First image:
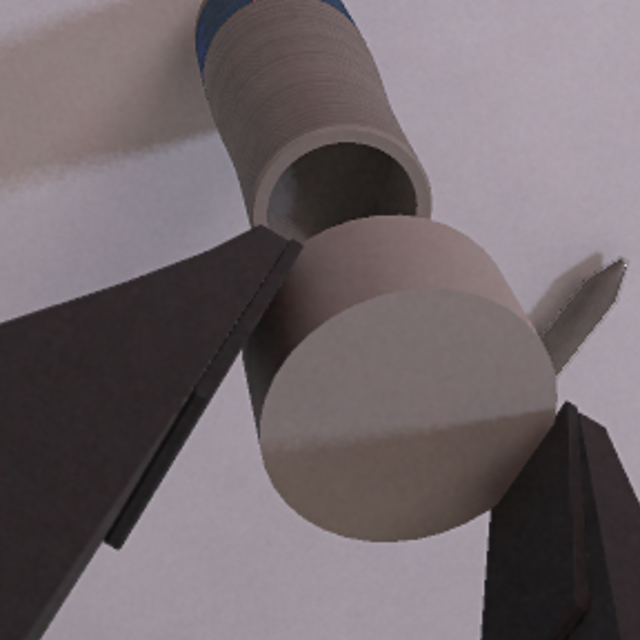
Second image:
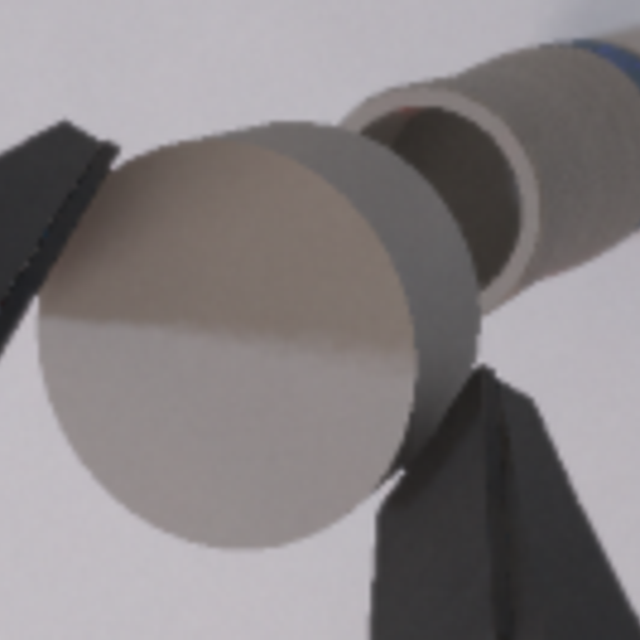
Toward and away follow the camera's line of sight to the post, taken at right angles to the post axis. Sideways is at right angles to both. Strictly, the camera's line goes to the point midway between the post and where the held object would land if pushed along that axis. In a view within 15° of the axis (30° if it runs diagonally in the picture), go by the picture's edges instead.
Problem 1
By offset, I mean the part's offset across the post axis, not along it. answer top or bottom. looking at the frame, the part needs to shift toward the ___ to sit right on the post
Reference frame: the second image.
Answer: top

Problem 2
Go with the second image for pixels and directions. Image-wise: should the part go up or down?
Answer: Up

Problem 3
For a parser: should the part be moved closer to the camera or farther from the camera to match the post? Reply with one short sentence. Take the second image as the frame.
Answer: It should be moved farther from the camera.
